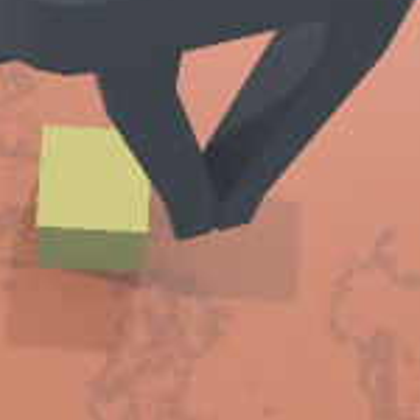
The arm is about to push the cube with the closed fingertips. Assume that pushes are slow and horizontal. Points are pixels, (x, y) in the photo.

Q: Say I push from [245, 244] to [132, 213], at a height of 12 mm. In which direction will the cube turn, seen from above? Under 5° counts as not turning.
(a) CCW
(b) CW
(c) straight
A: c

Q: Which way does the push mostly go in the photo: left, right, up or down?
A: left
